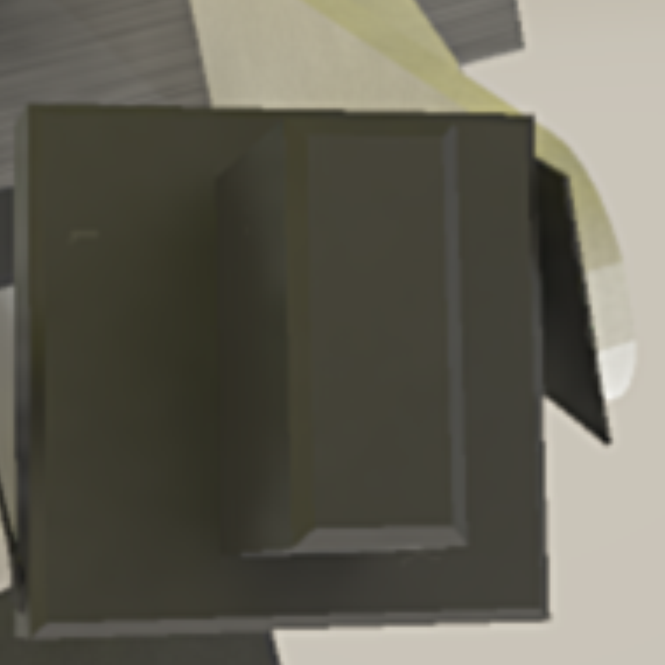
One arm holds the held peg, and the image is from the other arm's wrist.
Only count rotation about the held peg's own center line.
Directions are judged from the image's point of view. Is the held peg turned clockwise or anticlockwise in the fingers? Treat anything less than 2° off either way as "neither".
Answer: clockwise
